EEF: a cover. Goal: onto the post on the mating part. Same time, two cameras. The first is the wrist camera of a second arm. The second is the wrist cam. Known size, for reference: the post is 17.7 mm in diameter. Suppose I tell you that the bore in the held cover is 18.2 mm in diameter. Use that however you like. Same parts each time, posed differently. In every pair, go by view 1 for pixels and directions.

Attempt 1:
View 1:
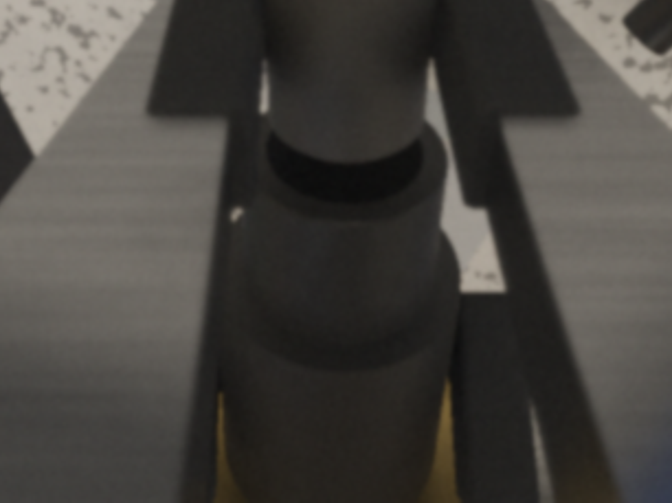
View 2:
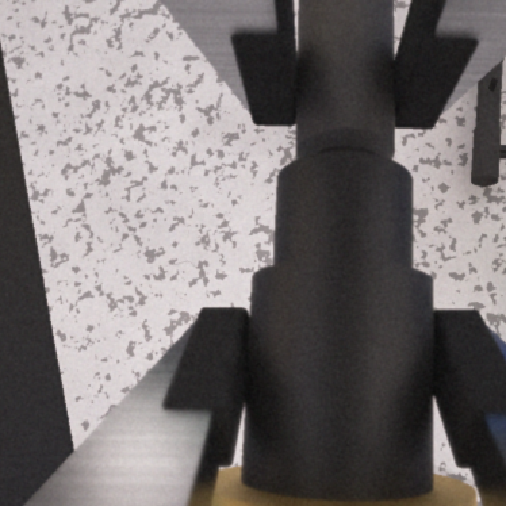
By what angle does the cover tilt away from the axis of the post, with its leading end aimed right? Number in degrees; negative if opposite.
+1

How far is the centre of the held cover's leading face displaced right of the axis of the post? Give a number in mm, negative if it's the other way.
0.0

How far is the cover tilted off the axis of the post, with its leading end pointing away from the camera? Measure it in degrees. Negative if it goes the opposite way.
+1
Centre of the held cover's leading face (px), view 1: (344, 148)
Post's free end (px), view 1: (345, 122)

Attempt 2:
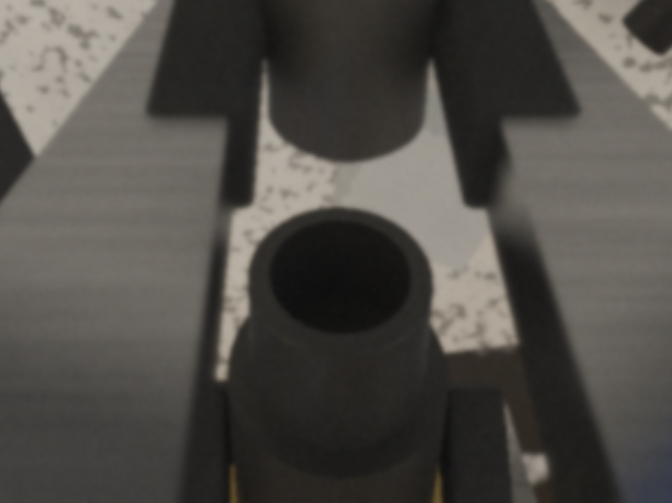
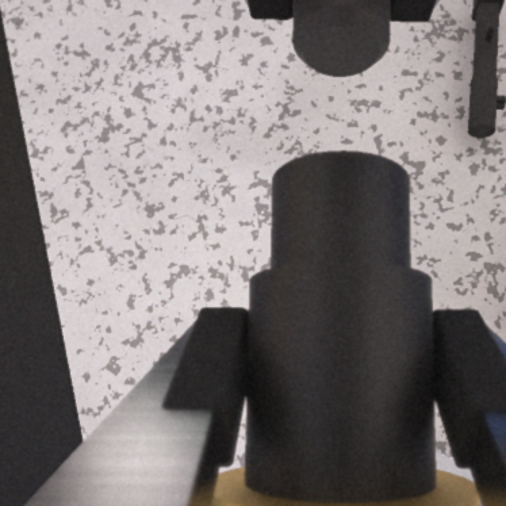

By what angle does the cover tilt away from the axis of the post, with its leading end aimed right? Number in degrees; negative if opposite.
0

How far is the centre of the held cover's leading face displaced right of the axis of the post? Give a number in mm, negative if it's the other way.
-0.1

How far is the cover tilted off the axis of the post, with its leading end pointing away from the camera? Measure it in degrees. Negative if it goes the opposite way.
0
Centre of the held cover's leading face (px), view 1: (340, 272)
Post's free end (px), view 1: (345, 122)

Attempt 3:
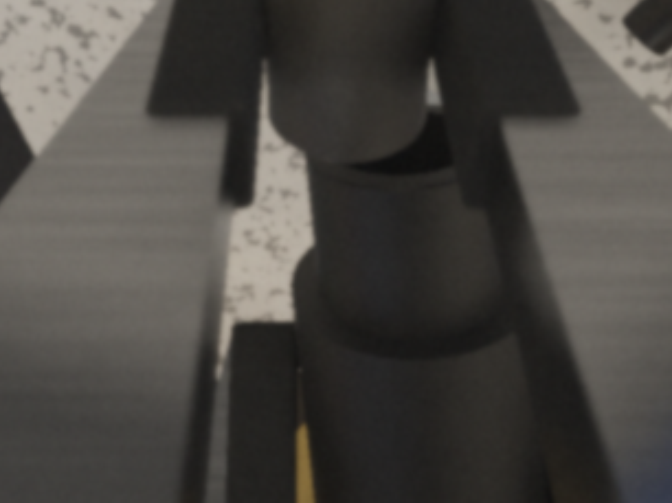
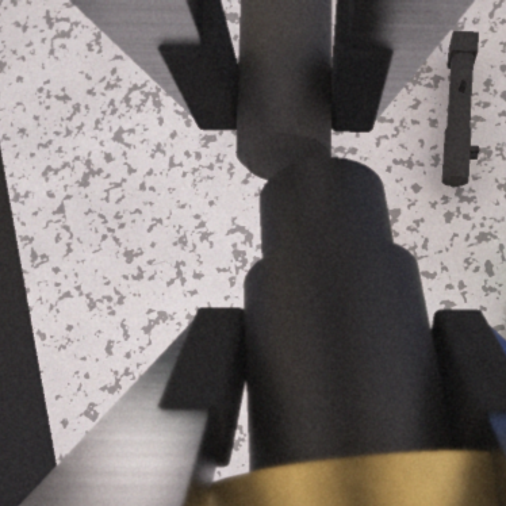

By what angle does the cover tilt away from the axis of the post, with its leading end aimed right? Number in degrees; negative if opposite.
-7

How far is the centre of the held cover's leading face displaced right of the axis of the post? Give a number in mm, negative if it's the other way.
+6.8

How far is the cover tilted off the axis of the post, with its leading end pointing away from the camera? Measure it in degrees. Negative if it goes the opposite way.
+15
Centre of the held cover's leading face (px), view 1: (403, 140)
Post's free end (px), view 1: (345, 122)

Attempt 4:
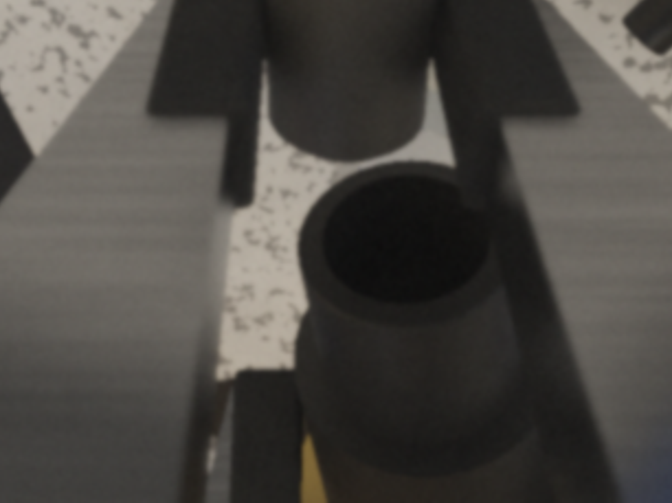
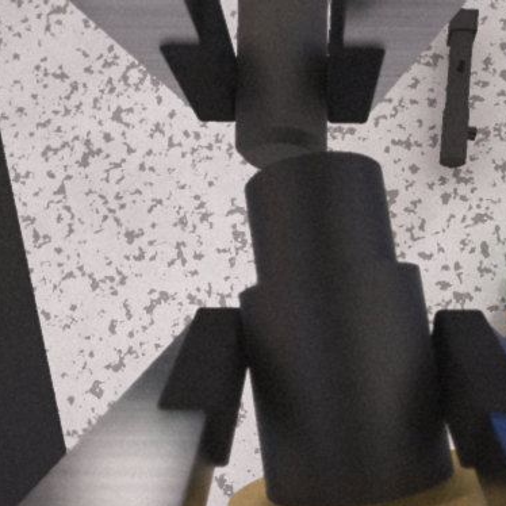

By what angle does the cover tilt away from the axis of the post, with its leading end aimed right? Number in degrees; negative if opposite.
-9

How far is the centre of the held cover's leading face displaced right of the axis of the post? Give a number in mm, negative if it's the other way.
+7.2
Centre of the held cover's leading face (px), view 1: (405, 233)
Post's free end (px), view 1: (345, 122)

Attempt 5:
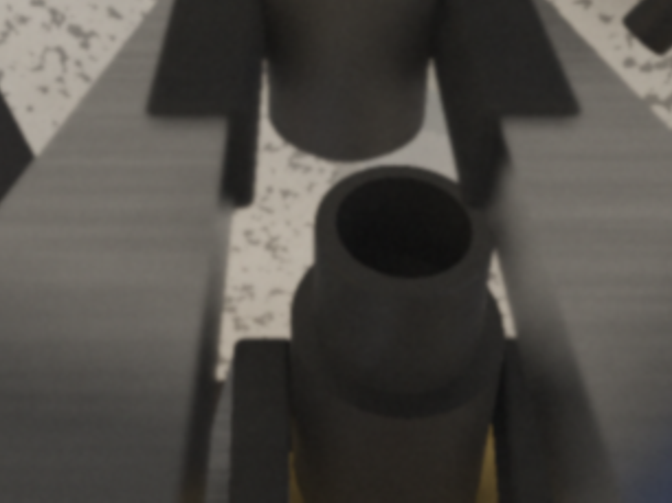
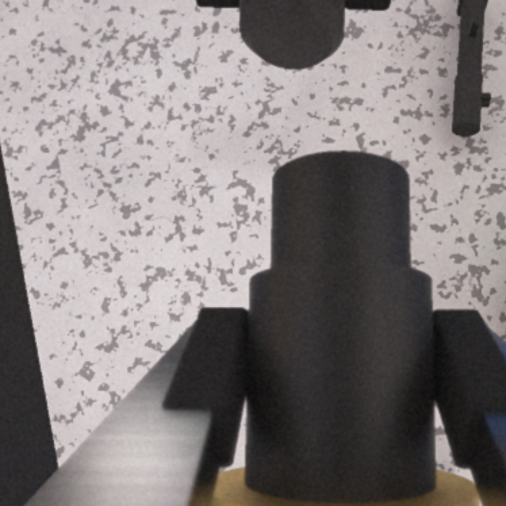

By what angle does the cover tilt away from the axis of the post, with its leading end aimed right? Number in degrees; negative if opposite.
0

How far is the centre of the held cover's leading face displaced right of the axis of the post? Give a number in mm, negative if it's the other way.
+7.7

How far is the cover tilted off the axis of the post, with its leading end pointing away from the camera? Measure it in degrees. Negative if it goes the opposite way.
0
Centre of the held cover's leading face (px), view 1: (403, 223)
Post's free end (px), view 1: (345, 122)
